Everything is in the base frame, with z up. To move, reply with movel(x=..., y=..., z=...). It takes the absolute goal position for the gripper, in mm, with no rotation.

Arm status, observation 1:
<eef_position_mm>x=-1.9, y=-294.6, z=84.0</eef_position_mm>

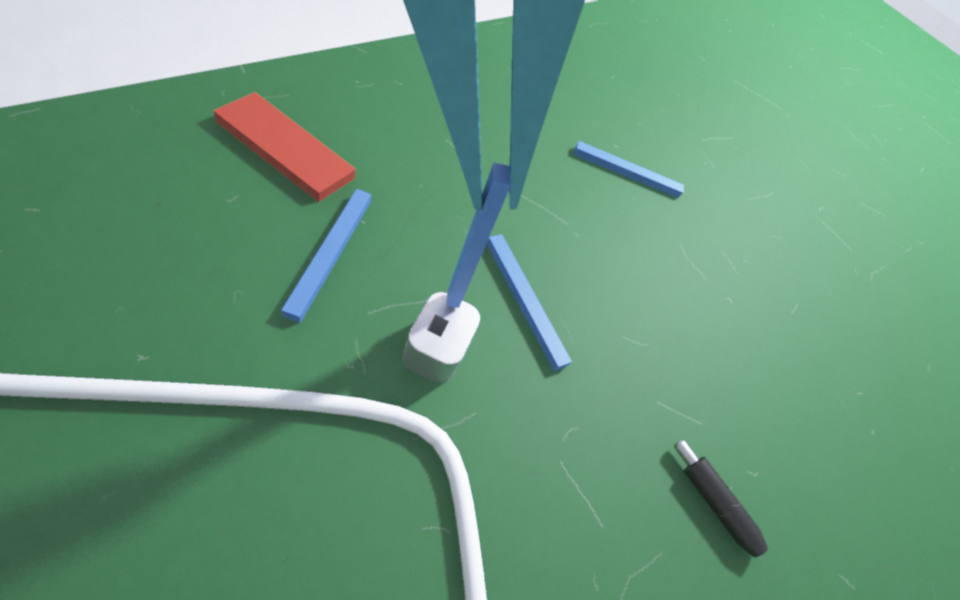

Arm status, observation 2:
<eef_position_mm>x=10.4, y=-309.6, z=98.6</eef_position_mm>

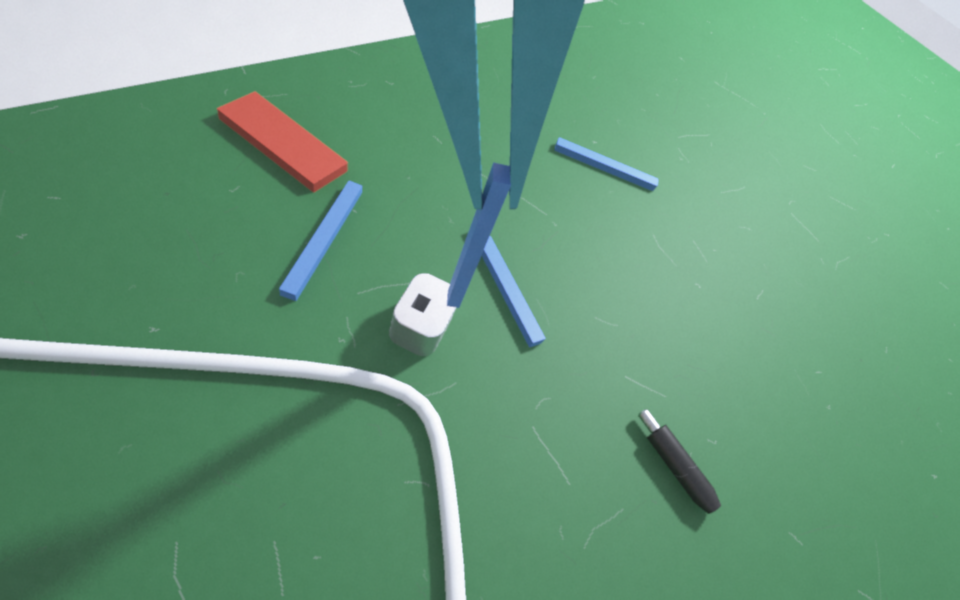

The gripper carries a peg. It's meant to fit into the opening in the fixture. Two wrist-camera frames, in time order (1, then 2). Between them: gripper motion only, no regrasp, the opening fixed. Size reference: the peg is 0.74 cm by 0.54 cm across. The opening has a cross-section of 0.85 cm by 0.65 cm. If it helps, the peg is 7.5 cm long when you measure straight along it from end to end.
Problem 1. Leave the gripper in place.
movel(x=10.4, y=-309.6, z=98.6)
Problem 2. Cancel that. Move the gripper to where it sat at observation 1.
movel(x=-1.9, y=-294.6, z=84.0)
